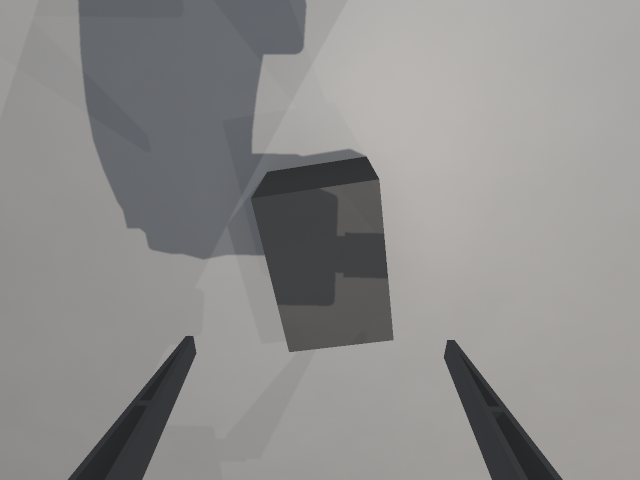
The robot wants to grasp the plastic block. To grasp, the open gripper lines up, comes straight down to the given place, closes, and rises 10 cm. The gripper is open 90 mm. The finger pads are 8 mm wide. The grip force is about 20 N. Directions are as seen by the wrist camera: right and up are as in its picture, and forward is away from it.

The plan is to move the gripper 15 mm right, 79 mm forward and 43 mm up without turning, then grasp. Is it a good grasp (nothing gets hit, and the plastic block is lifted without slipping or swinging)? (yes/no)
yes

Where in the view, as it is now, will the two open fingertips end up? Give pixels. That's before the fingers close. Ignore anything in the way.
(268, 231) and (421, 234)

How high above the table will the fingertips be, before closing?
10 mm

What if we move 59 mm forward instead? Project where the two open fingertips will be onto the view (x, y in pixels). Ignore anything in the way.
(234, 311) and (405, 313)

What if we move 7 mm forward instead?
(201, 338) and (438, 342)

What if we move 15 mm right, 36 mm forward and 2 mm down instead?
(255, 326) and (450, 329)

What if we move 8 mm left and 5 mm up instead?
(171, 329) and (421, 333)

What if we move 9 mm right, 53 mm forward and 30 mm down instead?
(248, 371) and (425, 374)

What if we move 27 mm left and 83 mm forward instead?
(199, 302) and (349, 305)

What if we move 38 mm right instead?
(300, 344) and (551, 348)

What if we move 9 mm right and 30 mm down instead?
(220, 427) and (470, 431)
